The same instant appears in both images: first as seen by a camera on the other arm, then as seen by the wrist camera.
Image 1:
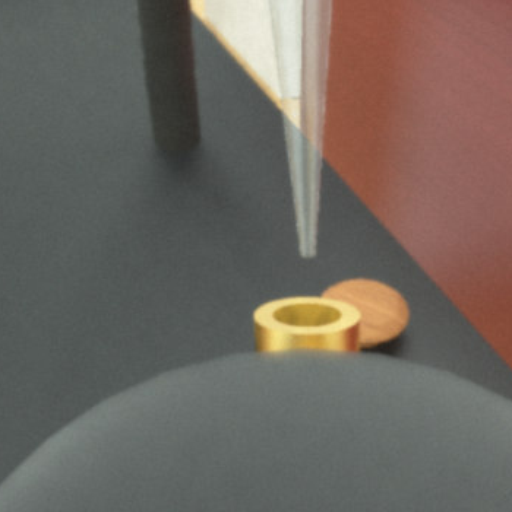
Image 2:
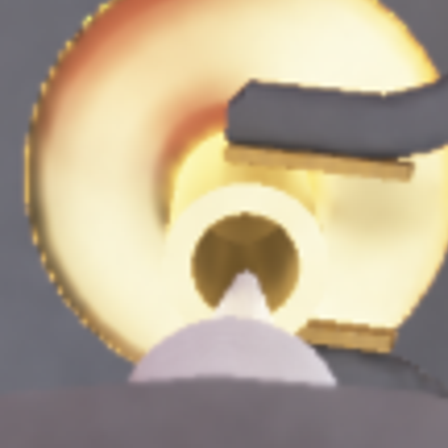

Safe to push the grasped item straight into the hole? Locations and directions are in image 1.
Yes. It's lined up and straight, so push it straight in.
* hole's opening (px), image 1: [307, 314]
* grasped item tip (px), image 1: [307, 255]
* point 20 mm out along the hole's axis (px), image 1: [307, 198]
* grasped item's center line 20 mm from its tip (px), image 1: [304, 131]
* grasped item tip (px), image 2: [246, 283]
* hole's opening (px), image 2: [245, 266]
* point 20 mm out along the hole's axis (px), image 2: [247, 302]
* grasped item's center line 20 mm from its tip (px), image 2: [241, 328]
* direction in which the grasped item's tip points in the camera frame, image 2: [0.07, -0.24, 0.97]
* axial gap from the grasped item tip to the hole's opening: 10.5 mm
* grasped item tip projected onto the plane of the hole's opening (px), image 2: [245, 265]
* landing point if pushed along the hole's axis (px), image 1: [307, 314]
